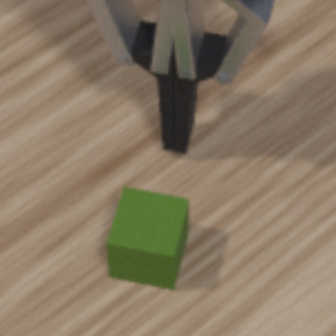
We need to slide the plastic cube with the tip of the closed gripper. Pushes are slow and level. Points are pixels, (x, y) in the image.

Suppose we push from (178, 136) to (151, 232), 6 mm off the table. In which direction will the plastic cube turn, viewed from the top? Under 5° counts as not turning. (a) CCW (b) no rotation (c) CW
b
